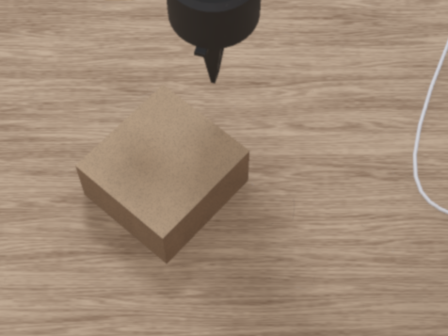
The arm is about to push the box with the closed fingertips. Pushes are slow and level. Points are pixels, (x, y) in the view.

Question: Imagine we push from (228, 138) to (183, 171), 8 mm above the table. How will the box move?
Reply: It slides along with almost no turn.
